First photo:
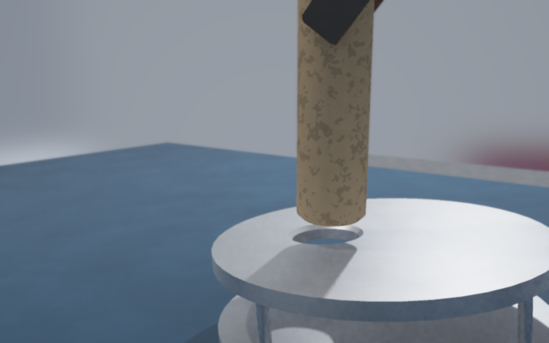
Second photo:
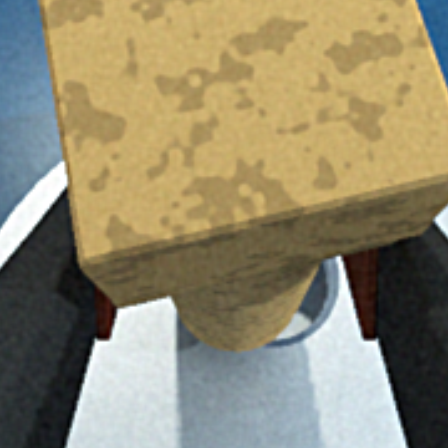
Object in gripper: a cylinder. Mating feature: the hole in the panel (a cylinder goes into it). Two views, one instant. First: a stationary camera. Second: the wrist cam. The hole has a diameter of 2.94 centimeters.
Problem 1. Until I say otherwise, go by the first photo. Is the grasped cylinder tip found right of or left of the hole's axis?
right
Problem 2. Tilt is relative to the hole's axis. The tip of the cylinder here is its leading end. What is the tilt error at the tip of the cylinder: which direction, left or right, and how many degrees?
Left, 3.7°
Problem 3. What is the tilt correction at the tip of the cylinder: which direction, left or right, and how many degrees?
Right, 3.7°
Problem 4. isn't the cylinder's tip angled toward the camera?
no
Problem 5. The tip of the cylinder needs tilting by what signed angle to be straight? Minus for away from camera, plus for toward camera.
+5.8°
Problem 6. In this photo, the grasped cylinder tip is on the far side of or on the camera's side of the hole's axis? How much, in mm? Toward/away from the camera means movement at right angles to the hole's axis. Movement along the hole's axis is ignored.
10.0 mm to the camera's side
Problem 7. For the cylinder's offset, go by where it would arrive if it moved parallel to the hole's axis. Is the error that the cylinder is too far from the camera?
No
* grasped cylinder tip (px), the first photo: [331, 215]
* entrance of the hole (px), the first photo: [325, 233]
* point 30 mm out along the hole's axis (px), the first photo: [321, 166]
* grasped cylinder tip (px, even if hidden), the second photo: [236, 284]
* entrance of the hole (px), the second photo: [270, 274]
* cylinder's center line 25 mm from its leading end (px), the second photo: [236, 264]
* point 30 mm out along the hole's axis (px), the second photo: [287, 237]
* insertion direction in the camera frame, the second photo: [-0.08, 0.49, 0.87]
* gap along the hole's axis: 10.3 mm
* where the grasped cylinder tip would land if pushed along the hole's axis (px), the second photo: [232, 294]
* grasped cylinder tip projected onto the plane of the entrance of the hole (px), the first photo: [332, 239]
